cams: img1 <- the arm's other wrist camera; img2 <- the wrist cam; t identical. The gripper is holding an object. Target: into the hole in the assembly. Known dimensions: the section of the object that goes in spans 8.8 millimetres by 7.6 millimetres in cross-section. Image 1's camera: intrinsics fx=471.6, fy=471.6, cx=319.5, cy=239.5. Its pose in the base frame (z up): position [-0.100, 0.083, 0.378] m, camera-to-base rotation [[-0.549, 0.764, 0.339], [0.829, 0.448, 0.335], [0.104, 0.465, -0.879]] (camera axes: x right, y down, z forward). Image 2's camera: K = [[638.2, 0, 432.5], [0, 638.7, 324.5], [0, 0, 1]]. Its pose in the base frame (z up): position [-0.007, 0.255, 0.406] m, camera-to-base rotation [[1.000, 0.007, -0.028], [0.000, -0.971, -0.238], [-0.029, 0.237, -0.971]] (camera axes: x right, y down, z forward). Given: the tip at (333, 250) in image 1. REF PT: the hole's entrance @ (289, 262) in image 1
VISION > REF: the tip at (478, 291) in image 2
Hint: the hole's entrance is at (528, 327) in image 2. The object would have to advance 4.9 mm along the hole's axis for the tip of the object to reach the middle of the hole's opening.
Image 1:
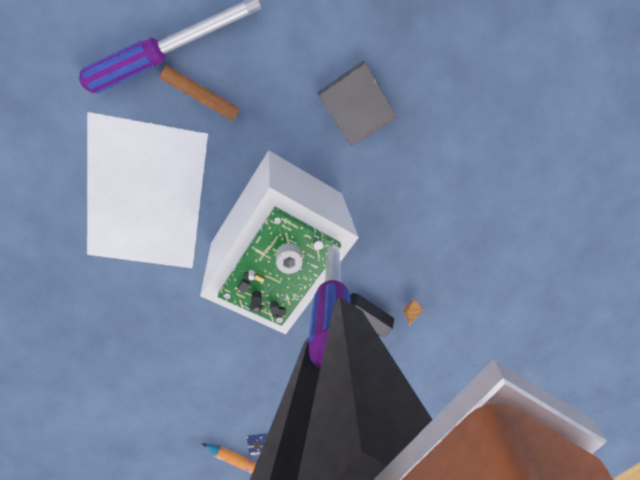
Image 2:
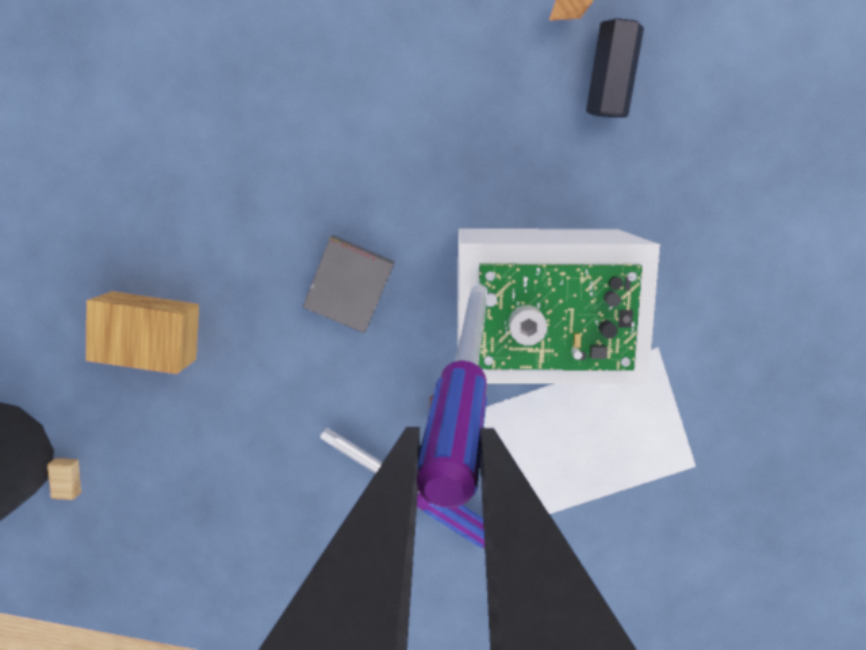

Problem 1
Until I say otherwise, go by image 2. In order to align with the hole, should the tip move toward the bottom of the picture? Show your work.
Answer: Tip at (478, 291), hole at (528, 327)
Gap along the axis ≈ 4.9 mm
Pushed straight in, it lands at (478, 289)
Its miss has a component of 37.6 px toward the top of the picture
Scale that way ≈ 2.02 px/mm
Offset = 37.6 / 2.02 = 18.6 mm
Answer: Yes
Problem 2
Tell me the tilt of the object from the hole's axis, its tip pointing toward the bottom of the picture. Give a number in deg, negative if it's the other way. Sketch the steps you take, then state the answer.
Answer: Tip at (478, 291)
50 mm back along its center line: (470, 342)
If it were straight, that would be at (484, 315)
The difference has a component of 28.0 px toward the bottom of the picture
At about 2.41 px/mm, that's 28.0 / 2.41 = 11.6 mm
Its rear end leans asin(11.6 / 50) = 13° that way, so its tip points toward the top of the picture
Answer: -13
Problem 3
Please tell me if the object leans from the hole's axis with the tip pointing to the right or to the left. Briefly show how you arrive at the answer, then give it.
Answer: Tip at (478, 291)
50 mm back along its center line: (470, 342)
If it were straight, that would be at (484, 315)
The difference has a component of 13.3 px to the left
At about 2.49 px/mm, that's 13.3 / 2.49 = 5.3 mm
Its rear end leans asin(5.3 / 50) = 6° that way, so its tip points to the right
Answer: Right
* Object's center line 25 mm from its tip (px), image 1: (333, 262)
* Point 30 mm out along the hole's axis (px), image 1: (291, 287)
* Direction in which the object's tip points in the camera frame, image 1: [0.03, -0.26, 0.96]
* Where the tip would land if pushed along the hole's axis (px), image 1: (332, 247)
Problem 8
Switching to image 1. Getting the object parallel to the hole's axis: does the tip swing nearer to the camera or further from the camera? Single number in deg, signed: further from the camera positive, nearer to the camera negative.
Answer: -14
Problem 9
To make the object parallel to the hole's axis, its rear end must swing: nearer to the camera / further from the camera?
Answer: Further
